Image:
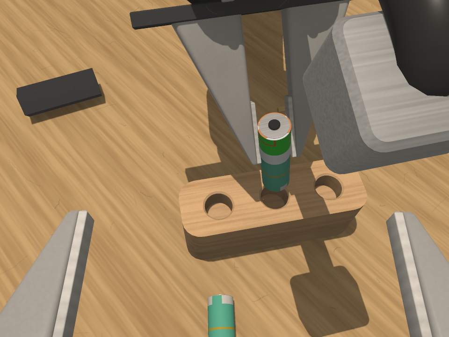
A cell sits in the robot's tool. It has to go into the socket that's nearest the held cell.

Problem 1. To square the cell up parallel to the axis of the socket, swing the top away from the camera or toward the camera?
away
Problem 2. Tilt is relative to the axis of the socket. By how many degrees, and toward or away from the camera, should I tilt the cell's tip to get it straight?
4 degrees, toward the camera.
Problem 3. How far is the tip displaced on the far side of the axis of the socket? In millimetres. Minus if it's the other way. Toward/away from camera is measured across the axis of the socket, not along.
3.4
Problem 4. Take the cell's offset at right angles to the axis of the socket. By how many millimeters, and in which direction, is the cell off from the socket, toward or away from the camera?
3.4 mm away from the camera
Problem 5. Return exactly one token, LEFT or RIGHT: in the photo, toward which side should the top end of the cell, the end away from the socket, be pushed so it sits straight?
RIGHT
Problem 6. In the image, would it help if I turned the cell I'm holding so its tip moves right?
No
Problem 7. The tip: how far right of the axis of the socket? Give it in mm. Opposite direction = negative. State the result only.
-1.7
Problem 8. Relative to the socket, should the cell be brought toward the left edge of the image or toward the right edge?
It should be brought toward the right edge.
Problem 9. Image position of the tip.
(275, 179)
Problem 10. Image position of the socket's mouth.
(274, 195)
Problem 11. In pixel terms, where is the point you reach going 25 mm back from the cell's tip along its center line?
(275, 155)
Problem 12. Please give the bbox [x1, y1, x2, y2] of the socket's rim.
[260, 183, 288, 208]
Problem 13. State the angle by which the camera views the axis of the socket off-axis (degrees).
28°
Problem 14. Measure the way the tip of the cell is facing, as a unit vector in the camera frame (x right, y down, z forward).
[0.13, 0.48, 0.87]
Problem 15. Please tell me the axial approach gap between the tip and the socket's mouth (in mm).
11.3 mm
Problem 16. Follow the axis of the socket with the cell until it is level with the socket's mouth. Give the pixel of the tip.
(273, 189)
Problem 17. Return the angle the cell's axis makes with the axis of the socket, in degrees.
8°
